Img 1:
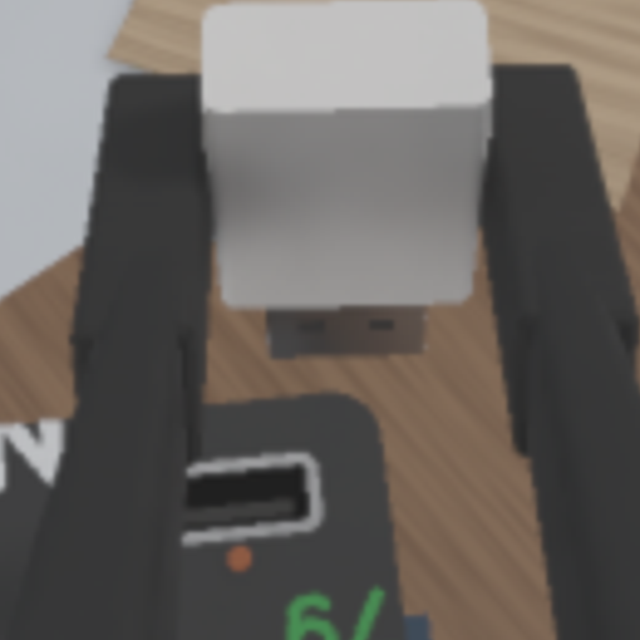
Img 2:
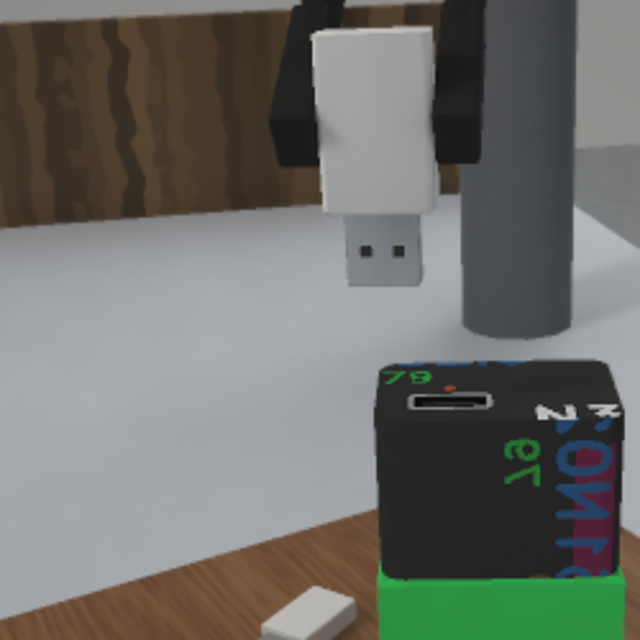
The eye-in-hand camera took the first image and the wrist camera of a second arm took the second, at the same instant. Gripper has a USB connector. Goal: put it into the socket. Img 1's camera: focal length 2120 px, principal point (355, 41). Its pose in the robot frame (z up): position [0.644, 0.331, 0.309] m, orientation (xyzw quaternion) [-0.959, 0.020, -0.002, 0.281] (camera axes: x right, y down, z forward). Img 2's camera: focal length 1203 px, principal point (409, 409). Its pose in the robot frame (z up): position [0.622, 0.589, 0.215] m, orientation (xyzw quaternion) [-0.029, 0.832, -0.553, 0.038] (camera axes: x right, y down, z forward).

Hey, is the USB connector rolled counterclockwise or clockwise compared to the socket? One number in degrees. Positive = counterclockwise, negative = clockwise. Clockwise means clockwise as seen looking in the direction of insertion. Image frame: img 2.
-4

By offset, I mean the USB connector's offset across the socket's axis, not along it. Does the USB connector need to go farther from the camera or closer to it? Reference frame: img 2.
Farther from the camera, by 3.5 mm.

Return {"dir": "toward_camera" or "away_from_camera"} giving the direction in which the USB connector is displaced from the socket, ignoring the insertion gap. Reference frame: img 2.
{"dir": "toward_camera"}

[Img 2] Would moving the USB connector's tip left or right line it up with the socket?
right

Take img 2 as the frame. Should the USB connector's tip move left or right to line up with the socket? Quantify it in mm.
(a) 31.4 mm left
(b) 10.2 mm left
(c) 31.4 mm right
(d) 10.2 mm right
d

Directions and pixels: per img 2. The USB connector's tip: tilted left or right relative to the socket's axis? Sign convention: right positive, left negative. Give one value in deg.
1

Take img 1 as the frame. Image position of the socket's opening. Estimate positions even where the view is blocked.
(235, 498)

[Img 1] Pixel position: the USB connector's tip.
(345, 331)

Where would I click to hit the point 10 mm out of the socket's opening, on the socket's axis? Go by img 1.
(228, 454)

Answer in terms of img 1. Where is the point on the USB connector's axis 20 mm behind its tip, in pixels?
(345, 205)

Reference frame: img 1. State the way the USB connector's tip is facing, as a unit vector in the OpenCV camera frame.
[0.00, 0.55, 0.84]

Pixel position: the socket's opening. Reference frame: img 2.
(450, 401)

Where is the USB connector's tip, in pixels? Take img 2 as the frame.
(385, 281)

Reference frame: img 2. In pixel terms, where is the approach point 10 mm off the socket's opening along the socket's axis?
(449, 347)

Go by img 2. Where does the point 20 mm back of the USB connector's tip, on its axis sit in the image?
(379, 159)

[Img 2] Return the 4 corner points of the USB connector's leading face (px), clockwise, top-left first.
(351, 277), (423, 277), (421, 285), (347, 286)

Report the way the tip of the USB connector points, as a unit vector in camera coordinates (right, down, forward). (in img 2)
[0.04, 0.92, 0.39]

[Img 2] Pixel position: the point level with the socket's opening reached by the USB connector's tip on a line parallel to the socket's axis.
(391, 411)

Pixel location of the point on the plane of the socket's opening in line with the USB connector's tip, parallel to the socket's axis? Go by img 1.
(348, 444)
